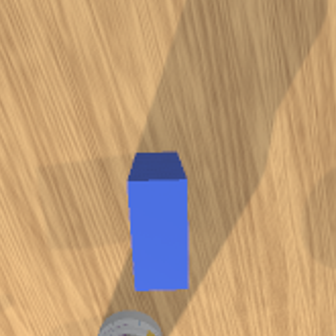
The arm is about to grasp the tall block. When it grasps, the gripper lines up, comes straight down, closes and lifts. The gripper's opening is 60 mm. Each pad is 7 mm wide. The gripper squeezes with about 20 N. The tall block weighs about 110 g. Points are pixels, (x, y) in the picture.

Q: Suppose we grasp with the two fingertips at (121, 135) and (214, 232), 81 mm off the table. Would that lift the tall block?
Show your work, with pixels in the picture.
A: Way in: clear.
The fingers overlap it by 24 mm from their tips.
They meet a corner or a slope.
That's too steep for friction to hold.
Answer: No.
